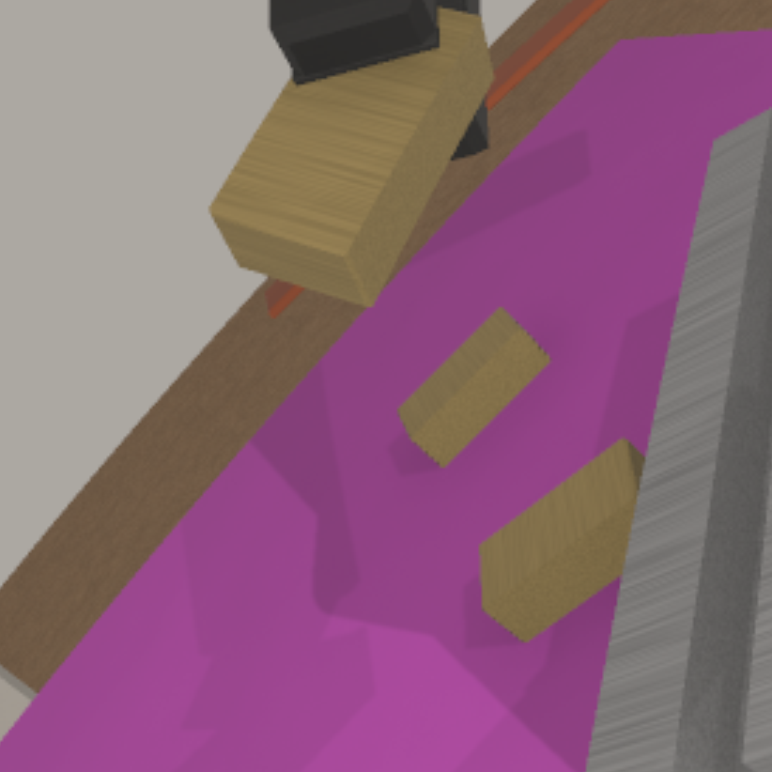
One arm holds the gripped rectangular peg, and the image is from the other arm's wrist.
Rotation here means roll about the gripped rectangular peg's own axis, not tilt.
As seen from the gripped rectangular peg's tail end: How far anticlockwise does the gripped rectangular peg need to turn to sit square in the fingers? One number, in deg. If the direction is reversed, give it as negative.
-6

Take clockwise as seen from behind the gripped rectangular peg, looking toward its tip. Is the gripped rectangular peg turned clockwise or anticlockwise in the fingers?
anticlockwise
